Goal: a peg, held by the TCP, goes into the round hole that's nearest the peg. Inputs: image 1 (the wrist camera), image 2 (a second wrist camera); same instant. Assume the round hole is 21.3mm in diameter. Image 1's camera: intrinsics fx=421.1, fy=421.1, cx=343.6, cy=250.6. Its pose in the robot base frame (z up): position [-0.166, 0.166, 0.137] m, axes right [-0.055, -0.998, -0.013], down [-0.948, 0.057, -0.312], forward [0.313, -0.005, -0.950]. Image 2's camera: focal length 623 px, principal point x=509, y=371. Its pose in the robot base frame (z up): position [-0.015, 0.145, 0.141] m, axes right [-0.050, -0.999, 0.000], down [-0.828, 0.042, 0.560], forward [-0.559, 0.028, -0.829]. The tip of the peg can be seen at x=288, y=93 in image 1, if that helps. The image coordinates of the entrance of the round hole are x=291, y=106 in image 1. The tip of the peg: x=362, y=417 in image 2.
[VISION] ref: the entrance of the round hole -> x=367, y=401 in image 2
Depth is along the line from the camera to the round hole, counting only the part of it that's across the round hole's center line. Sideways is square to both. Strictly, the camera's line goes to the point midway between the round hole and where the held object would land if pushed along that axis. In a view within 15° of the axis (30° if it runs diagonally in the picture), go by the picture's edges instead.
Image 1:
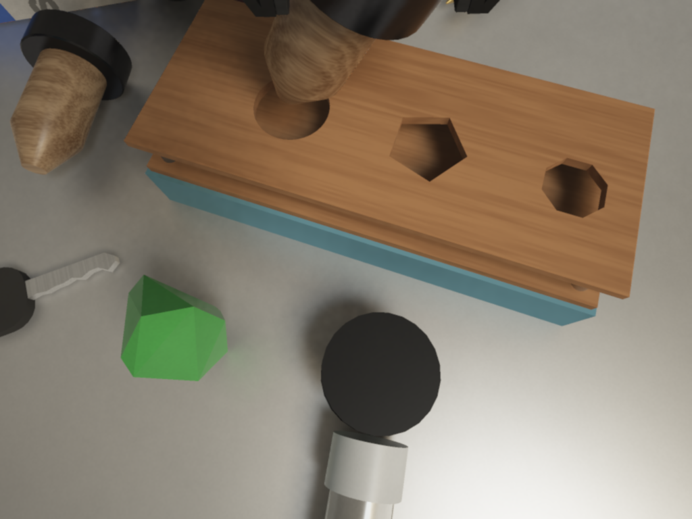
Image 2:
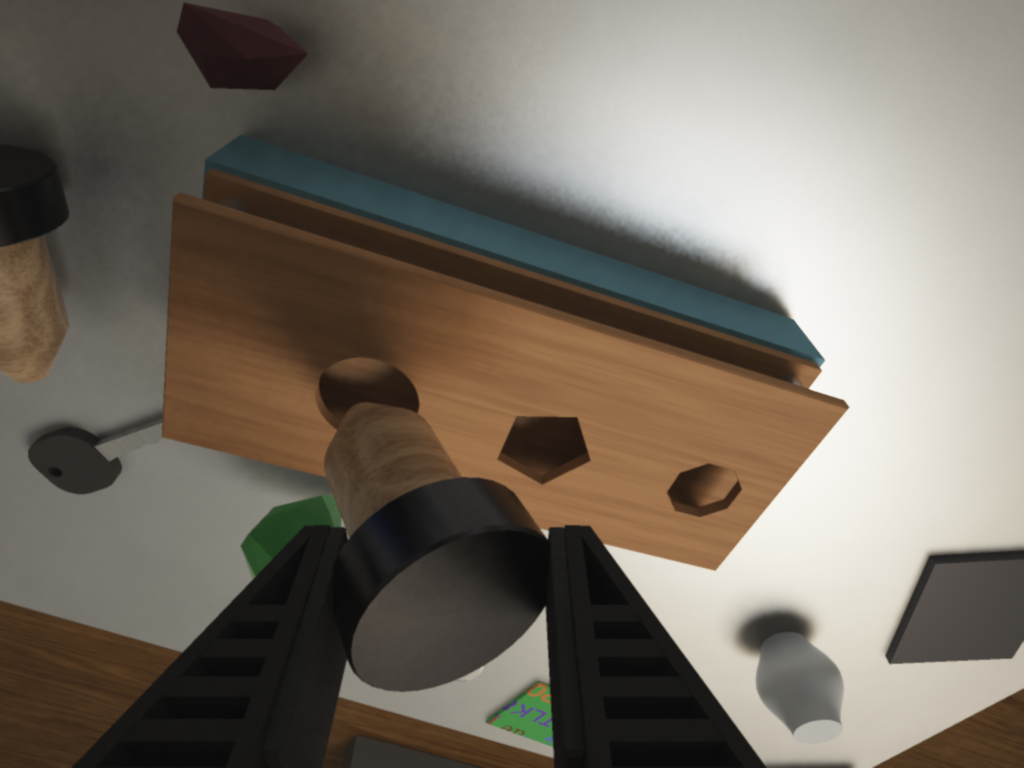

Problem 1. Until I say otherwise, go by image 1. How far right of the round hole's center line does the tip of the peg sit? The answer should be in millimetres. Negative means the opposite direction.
0.0
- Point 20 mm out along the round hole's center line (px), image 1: x=280, y=52
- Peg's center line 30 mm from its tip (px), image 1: x=336, y=5
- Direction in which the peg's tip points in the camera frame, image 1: [-0.44, 0.28, 0.85]
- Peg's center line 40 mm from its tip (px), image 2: x=435, y=563
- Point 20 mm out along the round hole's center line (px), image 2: x=346, y=467
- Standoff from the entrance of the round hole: 5.5 mm
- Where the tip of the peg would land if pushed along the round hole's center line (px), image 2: x=367, y=400
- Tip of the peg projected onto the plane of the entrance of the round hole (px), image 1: x=291, y=106
